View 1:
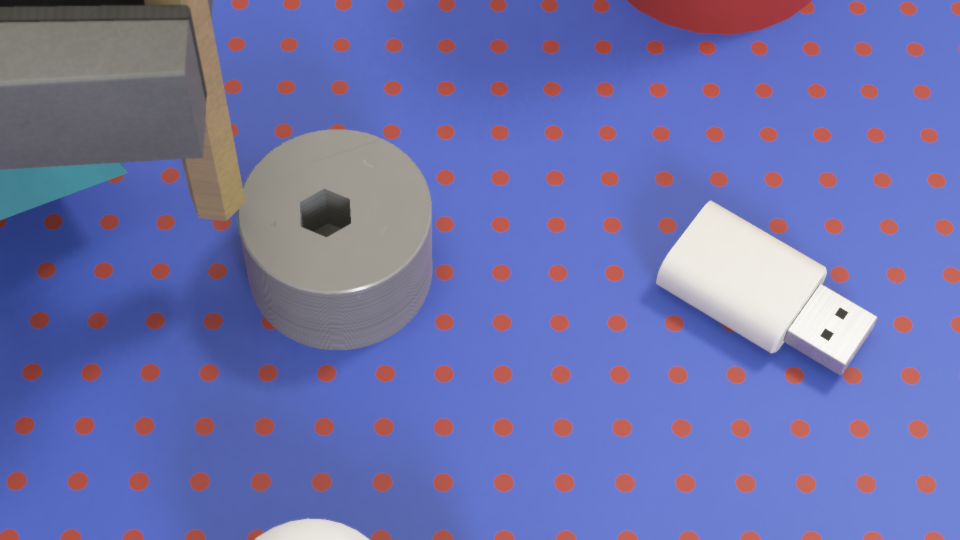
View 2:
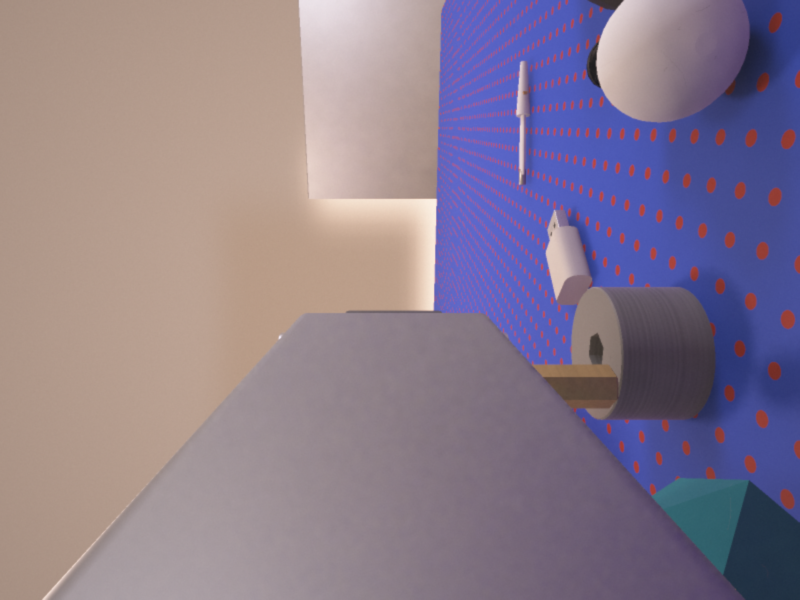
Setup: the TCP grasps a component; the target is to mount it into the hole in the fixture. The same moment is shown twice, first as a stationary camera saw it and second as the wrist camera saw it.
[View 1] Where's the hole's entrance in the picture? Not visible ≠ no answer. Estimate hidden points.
[325, 212]
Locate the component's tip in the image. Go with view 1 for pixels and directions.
[218, 200]
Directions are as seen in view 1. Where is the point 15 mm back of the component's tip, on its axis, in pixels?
[207, 152]
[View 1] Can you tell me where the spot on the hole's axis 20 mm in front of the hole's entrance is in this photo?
[318, 148]
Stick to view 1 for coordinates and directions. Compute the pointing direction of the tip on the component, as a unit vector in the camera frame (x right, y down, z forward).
[-0.02, 0.50, 0.86]
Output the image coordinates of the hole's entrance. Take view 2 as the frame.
[595, 351]
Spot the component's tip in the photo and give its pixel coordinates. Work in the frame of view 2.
[611, 386]
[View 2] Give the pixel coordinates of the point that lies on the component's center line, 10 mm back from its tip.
[566, 386]
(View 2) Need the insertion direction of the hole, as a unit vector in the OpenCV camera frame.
[1.00, 0.00, 0.00]
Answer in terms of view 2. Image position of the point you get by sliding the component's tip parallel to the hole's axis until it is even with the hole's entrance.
[626, 386]
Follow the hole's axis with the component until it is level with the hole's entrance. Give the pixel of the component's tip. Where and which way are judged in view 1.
[220, 210]
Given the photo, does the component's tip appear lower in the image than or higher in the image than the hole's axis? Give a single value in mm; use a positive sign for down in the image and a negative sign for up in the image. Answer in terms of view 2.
+8
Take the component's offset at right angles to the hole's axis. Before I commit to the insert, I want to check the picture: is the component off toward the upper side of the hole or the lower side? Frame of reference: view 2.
It's off toward the lower side in the picture.
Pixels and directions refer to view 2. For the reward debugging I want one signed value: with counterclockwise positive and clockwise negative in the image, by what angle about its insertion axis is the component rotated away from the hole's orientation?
17°
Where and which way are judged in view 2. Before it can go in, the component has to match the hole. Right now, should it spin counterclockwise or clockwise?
clockwise
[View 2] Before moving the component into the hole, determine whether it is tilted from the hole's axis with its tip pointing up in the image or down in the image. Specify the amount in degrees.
0°
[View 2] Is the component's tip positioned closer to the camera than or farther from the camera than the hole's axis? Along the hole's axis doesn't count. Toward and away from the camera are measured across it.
closer
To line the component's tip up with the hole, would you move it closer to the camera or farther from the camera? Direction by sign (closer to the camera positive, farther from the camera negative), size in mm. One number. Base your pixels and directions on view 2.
-16
